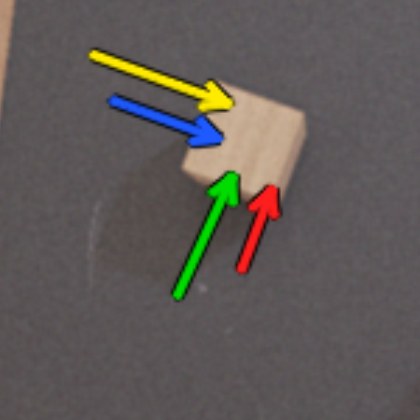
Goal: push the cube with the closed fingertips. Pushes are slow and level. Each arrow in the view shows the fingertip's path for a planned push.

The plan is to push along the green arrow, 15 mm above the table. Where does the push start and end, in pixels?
From [177, 295] to [232, 177]

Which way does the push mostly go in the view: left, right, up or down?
up

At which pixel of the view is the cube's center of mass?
[247, 149]

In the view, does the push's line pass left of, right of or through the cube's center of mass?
Through it

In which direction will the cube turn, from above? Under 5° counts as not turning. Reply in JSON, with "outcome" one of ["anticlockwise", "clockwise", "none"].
{"outcome": "none"}
